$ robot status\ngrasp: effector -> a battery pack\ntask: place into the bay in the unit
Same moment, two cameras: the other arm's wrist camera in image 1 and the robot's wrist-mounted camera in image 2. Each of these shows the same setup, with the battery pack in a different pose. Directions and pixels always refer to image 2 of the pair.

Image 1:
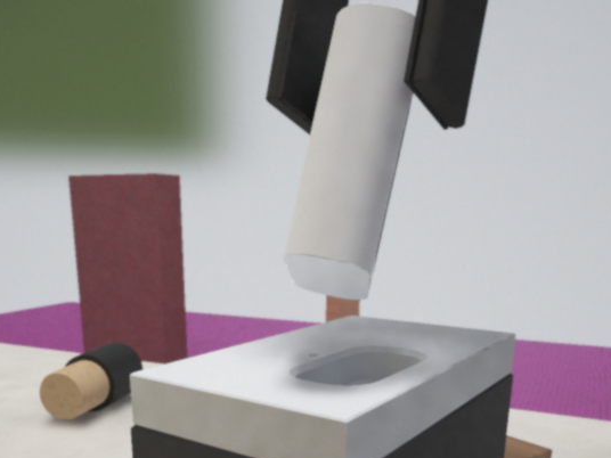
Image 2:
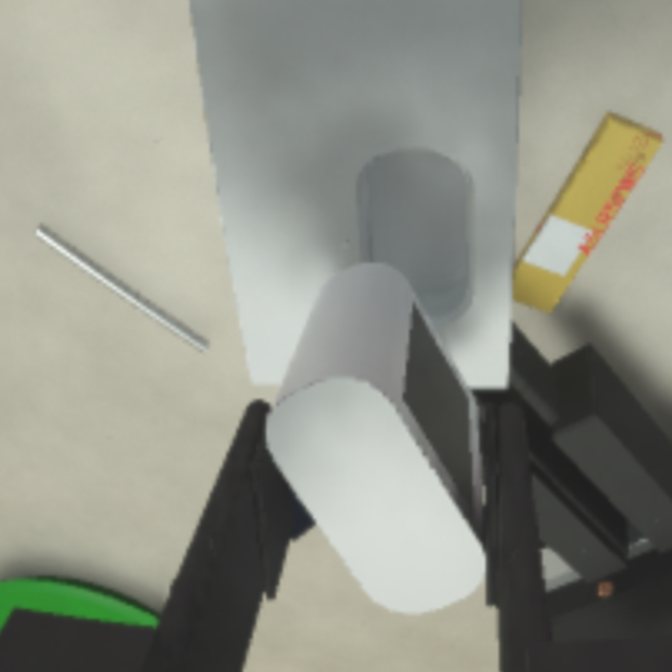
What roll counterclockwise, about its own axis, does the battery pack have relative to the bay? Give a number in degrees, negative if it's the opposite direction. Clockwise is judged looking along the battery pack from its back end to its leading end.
27
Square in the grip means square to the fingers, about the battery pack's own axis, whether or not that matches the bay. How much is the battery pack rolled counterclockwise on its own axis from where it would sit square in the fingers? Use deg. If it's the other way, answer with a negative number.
27
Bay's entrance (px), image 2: (416, 244)

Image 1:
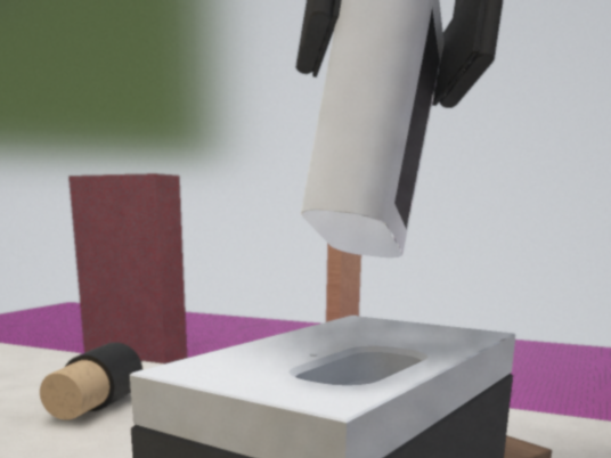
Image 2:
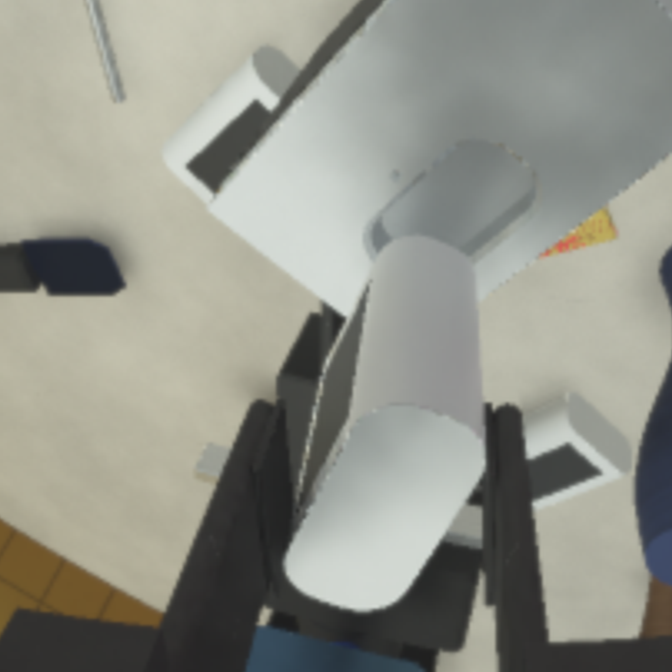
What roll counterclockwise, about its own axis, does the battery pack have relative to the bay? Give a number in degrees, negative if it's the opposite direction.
16
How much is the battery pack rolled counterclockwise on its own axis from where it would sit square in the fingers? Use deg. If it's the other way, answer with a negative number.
-25
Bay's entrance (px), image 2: (449, 219)

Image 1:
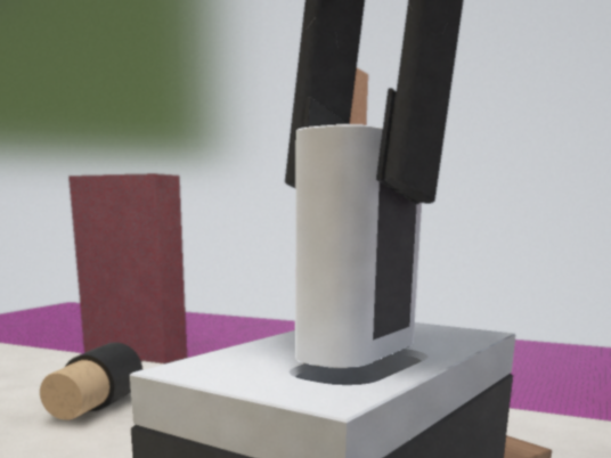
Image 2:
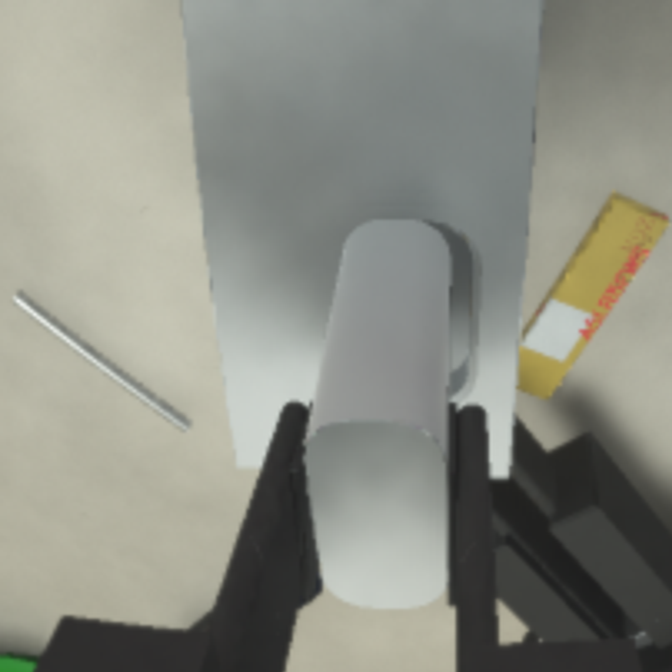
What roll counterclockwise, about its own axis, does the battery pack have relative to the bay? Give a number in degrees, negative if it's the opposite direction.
2
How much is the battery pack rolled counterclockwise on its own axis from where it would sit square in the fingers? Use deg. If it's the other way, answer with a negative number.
0
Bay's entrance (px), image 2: (418, 323)

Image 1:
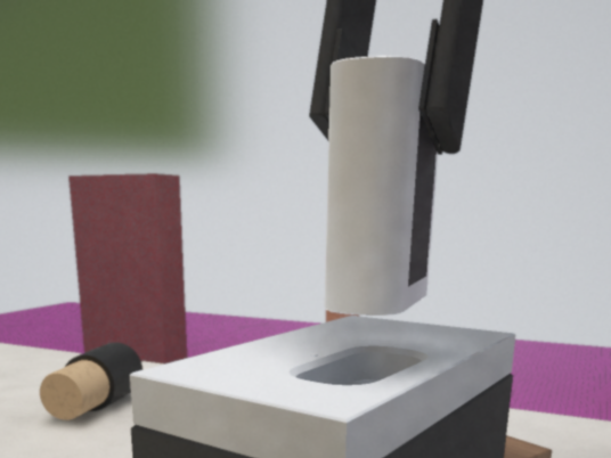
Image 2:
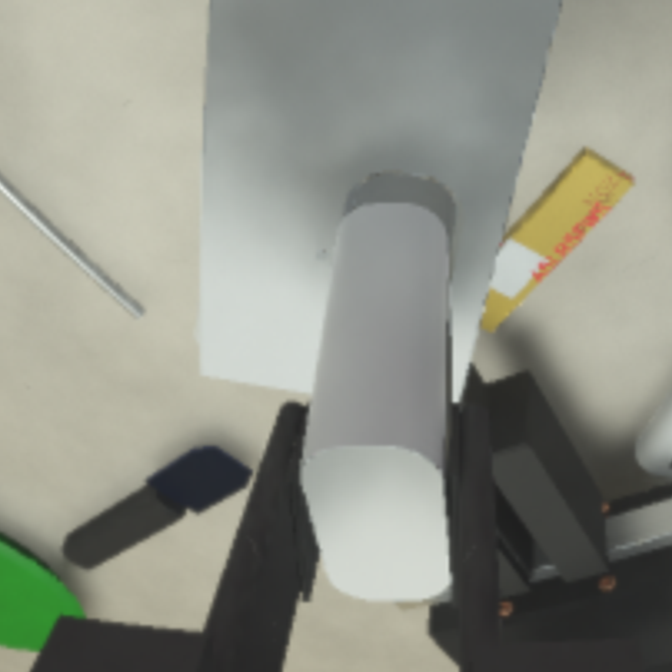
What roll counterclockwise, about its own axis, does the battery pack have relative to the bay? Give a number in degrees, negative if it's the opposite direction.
12
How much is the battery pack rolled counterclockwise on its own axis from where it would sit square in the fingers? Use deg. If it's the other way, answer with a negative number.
2
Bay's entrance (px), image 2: (395, 266)

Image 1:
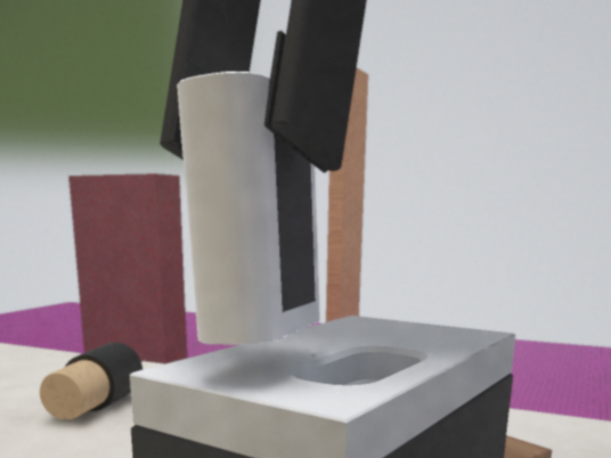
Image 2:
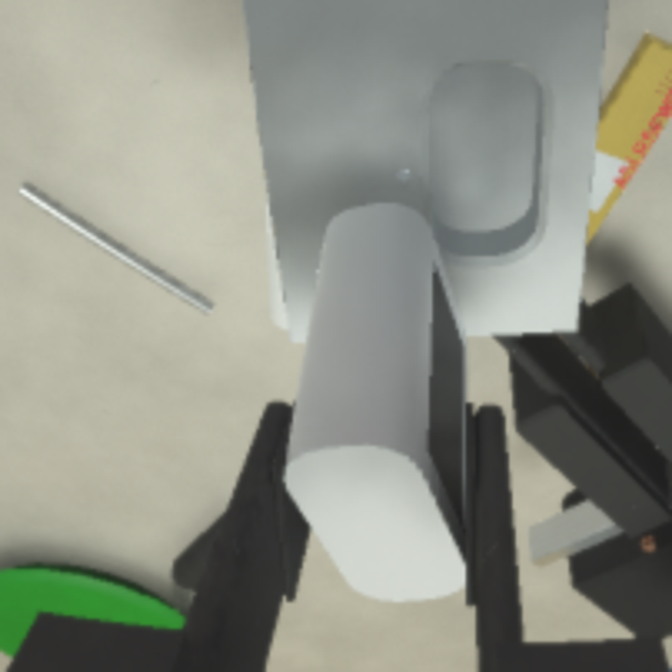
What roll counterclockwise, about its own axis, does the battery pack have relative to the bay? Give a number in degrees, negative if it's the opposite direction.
14
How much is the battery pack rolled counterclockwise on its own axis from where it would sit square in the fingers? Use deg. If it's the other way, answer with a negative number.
14
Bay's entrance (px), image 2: (486, 171)

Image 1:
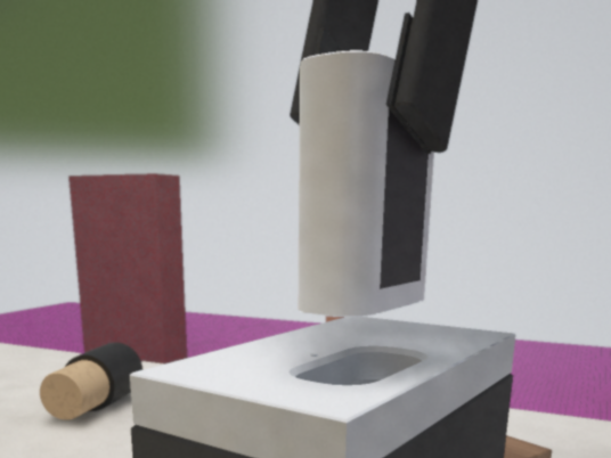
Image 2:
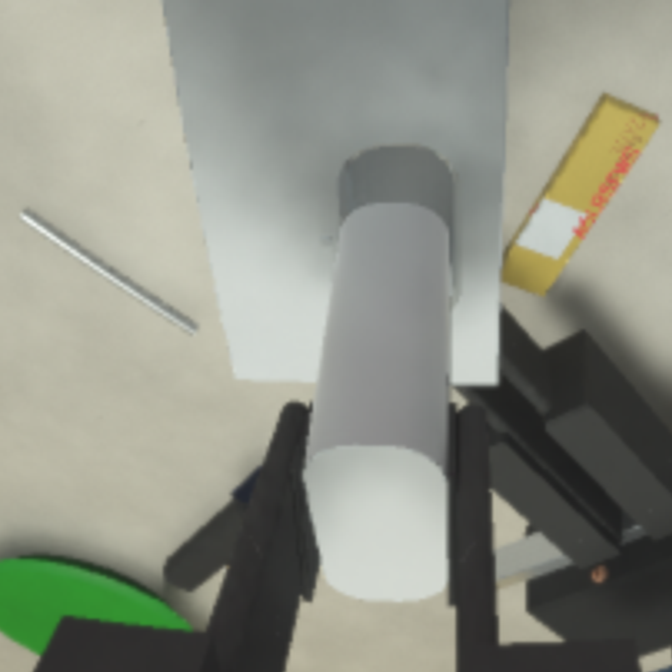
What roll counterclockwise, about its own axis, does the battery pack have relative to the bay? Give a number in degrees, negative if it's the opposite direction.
0
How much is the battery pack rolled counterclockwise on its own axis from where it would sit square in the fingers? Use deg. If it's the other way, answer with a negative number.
0
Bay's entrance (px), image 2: (401, 241)
